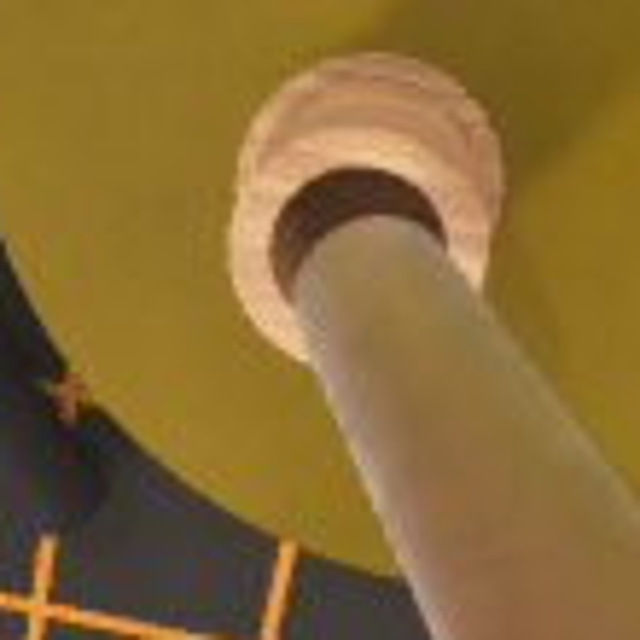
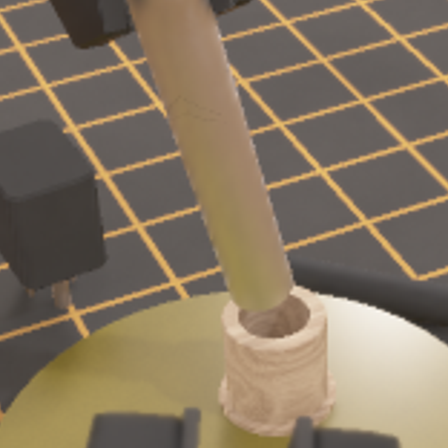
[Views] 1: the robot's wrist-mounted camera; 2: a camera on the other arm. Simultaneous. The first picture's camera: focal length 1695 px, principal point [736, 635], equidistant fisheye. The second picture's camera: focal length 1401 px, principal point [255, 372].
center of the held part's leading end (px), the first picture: [375, 297]
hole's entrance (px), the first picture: [358, 252]
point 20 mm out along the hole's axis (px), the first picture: [346, 324]
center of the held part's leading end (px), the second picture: [261, 286]
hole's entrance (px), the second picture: [274, 315]
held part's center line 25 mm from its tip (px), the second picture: [236, 208]
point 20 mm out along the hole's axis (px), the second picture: [270, 246]
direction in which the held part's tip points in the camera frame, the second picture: [0.22, 0.63, 0.75]
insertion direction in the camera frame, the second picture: [0.05, 0.74, 0.67]
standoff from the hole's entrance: 8.7 mm
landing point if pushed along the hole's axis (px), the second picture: [263, 315]
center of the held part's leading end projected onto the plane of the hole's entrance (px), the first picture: [379, 267]
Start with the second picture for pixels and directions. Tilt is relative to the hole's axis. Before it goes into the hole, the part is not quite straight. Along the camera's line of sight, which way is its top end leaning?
Toward the camera
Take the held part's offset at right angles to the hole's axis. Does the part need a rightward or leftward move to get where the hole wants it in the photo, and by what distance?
Rightward, 2.5 mm
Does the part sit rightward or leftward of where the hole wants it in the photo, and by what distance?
Leftward, 2.5 mm
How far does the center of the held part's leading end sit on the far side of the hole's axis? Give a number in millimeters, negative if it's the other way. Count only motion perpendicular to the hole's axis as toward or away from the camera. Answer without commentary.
0.0
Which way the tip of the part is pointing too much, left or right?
It points too much to the right.
